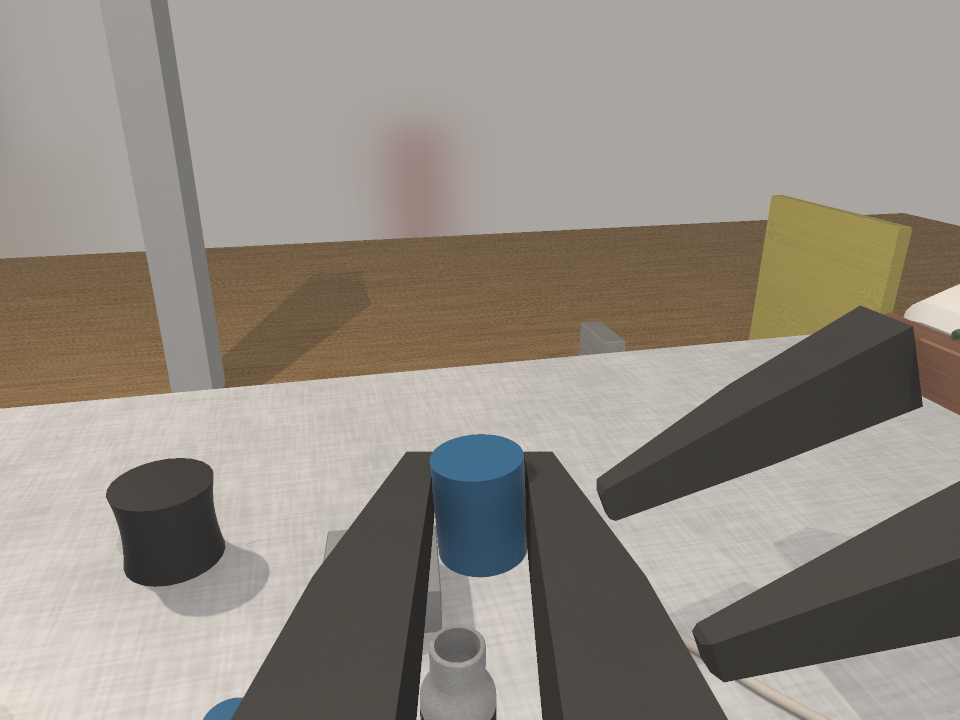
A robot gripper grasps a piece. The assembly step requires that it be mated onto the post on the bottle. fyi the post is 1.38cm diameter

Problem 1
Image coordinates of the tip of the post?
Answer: (457, 644)
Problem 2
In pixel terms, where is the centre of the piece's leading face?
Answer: (483, 548)
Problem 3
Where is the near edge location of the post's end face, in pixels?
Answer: (457, 666)
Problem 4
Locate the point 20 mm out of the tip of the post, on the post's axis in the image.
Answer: (456, 578)
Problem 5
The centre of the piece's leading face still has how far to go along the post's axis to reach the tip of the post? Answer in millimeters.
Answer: 31.2 mm
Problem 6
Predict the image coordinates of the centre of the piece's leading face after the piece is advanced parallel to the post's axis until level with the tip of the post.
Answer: (482, 657)
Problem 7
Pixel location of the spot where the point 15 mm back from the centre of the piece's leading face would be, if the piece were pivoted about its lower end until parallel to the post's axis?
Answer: (483, 490)
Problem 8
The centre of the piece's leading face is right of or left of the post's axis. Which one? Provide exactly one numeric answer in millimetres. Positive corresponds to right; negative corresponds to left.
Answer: 6.1
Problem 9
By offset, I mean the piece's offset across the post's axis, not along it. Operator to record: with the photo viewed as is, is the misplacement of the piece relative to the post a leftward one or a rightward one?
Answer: Rightward
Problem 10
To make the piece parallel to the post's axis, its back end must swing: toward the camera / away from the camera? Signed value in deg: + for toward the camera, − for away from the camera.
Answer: 0.1
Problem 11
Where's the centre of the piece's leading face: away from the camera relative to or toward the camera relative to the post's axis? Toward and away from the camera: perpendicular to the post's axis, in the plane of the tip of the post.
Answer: Toward
